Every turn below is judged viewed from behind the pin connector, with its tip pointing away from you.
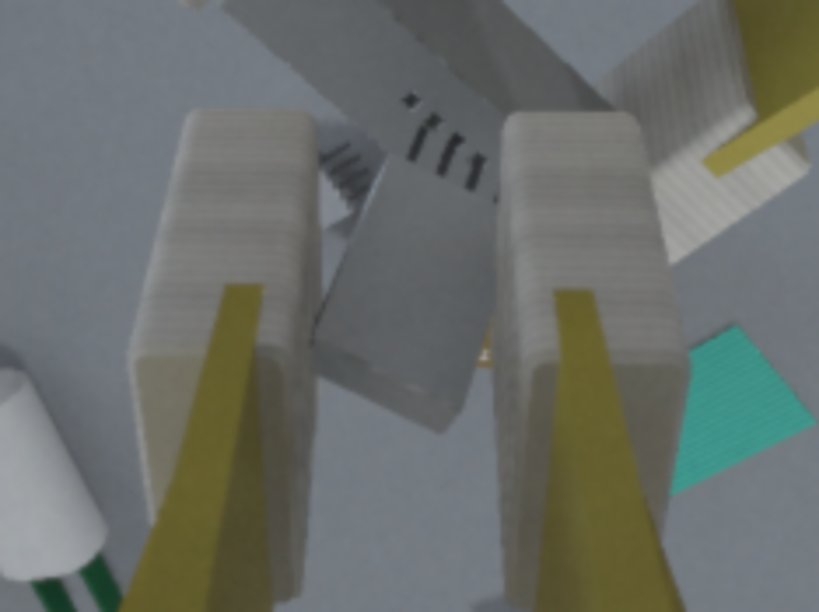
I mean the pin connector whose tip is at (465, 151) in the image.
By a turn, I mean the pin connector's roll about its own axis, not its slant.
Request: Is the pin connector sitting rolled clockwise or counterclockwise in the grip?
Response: clockwise
